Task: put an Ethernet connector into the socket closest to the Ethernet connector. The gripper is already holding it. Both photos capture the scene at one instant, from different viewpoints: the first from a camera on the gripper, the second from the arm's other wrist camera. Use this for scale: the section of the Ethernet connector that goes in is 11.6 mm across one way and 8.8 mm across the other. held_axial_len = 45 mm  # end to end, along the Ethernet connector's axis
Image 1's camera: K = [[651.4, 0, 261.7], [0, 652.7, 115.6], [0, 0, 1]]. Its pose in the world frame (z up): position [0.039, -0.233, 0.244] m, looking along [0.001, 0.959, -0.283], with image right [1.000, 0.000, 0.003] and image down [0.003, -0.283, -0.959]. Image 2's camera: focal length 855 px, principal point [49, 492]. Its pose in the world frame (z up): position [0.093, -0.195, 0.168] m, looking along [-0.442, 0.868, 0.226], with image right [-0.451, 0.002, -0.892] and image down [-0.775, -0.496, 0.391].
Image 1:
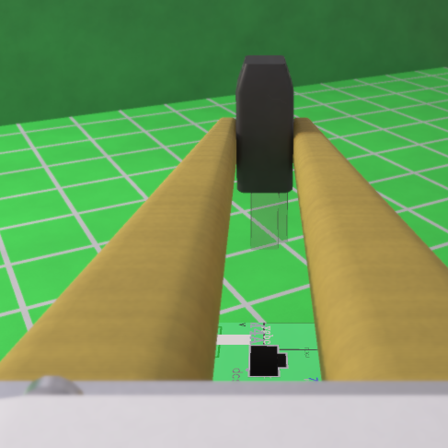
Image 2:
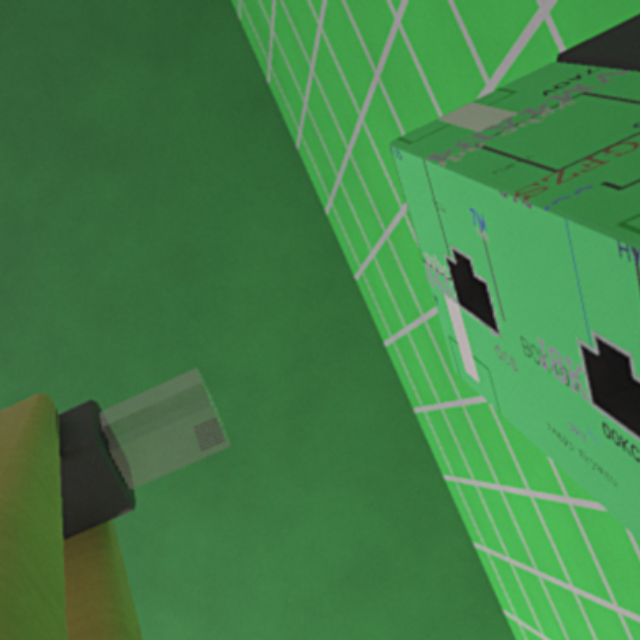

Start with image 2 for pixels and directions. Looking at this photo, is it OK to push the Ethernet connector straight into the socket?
Yes. It's lined up and straight, so slide it straight in.
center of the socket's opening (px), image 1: [263, 360]
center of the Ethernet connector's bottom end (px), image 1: [264, 238]
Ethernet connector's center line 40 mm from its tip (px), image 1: [264, 80]
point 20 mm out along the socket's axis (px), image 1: [264, 292]
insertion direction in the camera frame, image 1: [0.00, 0.96, 0.28]
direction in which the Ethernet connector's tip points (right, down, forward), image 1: [0.00, 0.96, 0.28]
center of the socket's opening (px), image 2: [472, 294]
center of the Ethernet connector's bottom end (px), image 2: [215, 407]
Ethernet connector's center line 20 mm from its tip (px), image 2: [83, 466]
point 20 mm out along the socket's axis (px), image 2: [321, 360]
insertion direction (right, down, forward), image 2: [0.89, -0.39, -0.23]
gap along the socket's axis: 35 mm
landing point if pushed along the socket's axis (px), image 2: [472, 294]
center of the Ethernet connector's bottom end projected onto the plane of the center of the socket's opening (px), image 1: [263, 360]
